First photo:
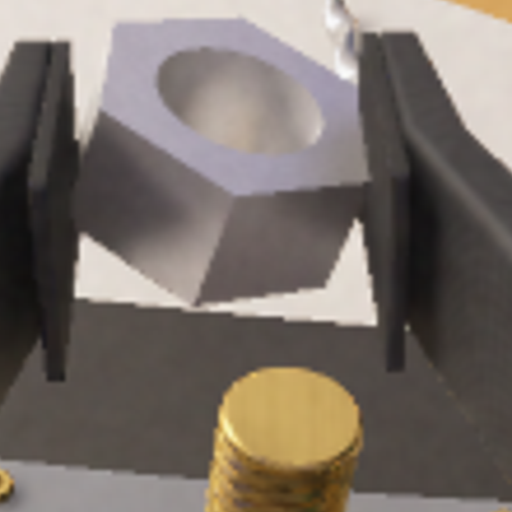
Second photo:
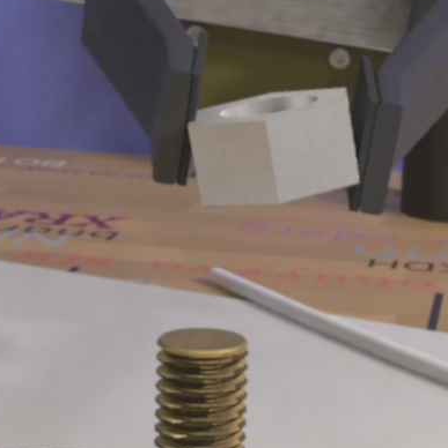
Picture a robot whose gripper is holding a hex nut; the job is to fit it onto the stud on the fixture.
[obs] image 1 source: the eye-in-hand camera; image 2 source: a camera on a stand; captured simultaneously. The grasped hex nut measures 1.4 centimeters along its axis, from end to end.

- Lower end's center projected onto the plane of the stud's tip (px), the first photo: [177, 400]
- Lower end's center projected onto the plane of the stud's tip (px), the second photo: [276, 342]
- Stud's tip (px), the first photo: [292, 414]
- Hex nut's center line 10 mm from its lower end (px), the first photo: [228, 129]
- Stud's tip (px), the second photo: [202, 338]
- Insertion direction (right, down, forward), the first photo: [-0.12, 0.83, 0.55]
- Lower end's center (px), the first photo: [198, 209]

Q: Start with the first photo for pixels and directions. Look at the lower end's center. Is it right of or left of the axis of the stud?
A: Left

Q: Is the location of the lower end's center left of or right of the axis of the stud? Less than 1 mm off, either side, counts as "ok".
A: Left
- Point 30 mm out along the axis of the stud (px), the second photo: [207, 164]
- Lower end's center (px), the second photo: [282, 186]
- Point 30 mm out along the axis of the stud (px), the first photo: [329, 201]

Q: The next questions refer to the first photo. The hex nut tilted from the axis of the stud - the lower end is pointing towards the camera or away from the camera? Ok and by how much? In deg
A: 2 deg towards

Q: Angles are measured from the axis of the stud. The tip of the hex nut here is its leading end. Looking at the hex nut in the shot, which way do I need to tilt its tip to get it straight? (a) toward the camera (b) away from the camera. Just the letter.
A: b

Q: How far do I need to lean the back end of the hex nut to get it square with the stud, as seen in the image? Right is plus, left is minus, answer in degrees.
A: -11°

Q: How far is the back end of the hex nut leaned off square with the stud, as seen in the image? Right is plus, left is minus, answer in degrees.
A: 11°
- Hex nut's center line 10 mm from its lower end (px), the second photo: [272, 127]
